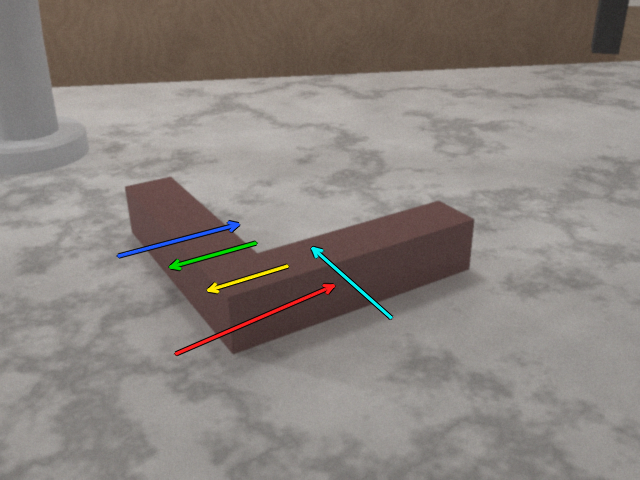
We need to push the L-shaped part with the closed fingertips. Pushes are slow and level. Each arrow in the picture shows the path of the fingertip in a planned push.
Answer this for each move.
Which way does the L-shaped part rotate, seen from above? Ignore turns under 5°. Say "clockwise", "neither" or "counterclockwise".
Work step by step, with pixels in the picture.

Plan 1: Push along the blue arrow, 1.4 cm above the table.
Center of mass: (271, 256)
Path: (118, 255) to (237, 224)
Looking along the push, its line passes 4.8 cm left of the center of mass.
Pushing on the left turns it clockwise.
Answer: clockwise
